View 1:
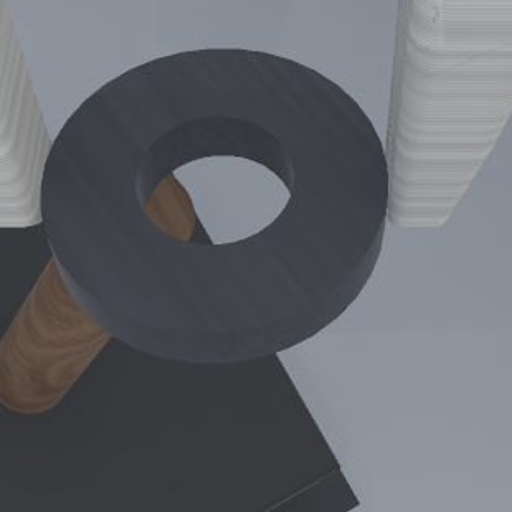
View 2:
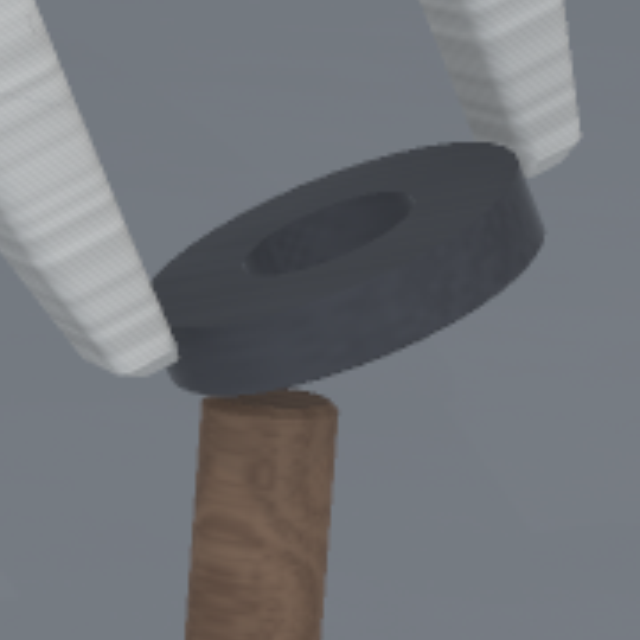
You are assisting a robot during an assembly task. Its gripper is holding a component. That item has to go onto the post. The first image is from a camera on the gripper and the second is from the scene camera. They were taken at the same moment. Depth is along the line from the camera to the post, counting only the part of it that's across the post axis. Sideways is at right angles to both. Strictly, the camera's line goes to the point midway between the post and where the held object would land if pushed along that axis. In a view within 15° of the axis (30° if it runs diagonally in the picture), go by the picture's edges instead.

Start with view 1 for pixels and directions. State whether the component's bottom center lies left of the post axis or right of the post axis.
Right
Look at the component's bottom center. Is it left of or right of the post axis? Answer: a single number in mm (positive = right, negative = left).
6.5
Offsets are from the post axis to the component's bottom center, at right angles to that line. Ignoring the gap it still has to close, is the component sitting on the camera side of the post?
Yes
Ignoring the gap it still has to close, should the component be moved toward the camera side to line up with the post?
No
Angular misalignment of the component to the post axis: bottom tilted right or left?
Right
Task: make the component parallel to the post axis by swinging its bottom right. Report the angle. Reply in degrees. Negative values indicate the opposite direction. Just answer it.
-24
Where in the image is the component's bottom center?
[219, 215]
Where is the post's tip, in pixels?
[147, 204]
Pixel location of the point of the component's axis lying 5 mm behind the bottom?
[216, 186]
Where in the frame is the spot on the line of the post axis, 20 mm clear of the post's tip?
[222, 98]
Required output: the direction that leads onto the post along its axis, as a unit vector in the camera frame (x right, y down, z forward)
[-0.45, 0.48, 0.75]
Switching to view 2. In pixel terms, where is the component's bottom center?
[356, 302]
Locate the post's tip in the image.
[270, 397]
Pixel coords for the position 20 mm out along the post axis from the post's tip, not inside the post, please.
[288, 156]
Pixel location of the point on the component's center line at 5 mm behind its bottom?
[333, 248]
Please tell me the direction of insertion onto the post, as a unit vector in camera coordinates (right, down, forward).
[-0.04, 0.98, 0.21]
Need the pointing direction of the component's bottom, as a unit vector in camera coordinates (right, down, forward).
[0.40, 0.87, 0.28]
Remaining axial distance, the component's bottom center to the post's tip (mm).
8.8 mm
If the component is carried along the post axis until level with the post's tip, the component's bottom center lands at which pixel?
[347, 408]
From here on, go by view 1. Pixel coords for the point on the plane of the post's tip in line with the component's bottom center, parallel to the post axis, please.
[187, 255]
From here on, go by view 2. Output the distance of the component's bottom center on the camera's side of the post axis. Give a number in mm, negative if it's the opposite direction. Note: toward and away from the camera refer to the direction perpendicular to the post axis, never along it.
2.7
